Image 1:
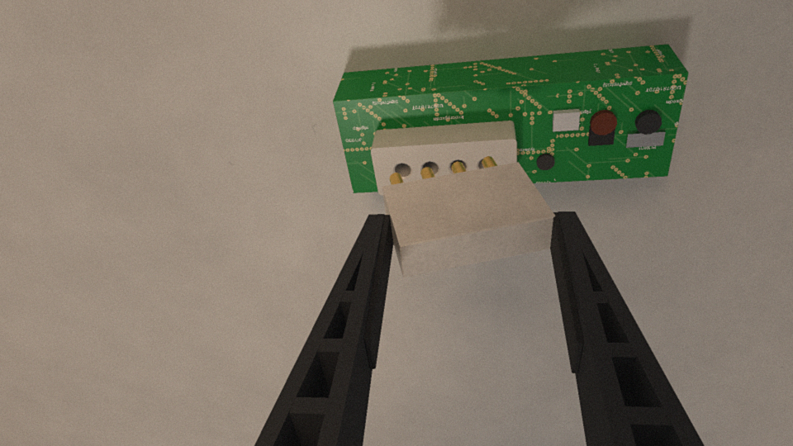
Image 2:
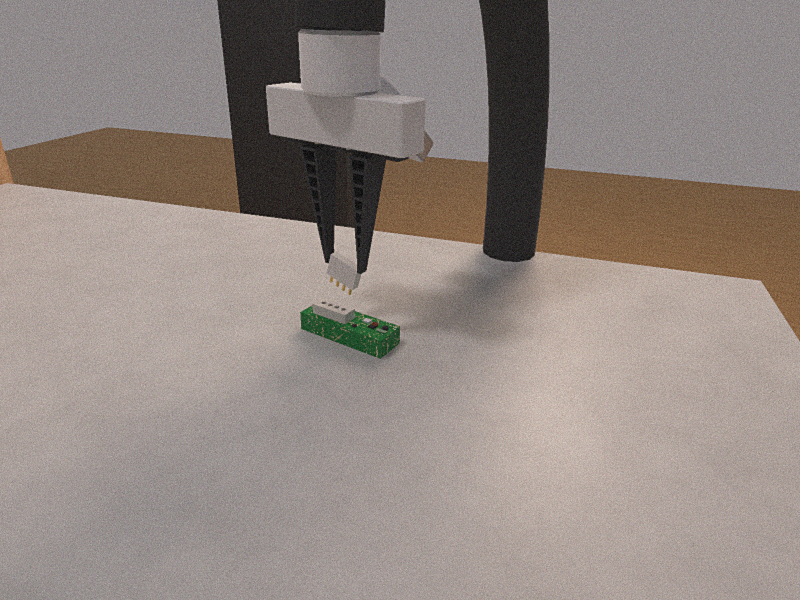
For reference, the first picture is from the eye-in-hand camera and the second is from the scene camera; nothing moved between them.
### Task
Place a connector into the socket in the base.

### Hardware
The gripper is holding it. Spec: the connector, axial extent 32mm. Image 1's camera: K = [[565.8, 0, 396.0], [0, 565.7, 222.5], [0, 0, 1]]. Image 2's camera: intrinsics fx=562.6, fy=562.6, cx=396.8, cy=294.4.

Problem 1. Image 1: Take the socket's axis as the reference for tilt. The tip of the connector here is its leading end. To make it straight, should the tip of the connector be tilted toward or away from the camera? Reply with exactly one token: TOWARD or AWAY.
TOWARD

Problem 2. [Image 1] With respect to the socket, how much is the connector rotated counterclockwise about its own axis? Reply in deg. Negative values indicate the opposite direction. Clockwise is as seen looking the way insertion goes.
-2

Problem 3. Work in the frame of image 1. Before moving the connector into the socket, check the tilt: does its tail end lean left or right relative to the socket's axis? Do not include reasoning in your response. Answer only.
right

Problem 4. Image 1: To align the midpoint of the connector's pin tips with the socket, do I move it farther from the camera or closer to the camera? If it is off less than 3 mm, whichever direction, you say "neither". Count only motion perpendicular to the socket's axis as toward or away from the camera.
farther
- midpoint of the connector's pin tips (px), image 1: x=441, y=169
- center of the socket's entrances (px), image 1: x=444, y=168
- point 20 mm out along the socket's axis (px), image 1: x=442, y=212
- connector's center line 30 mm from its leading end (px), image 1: x=476, y=242
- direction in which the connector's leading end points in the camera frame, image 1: [-0.18, -0.59, 0.79]
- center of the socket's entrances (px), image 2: x=333, y=305
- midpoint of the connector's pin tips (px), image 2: x=340, y=287
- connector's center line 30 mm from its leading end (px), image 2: x=346, y=262
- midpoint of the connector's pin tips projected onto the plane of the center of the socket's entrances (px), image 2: x=340, y=302
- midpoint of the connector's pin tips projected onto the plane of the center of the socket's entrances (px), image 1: x=443, y=137
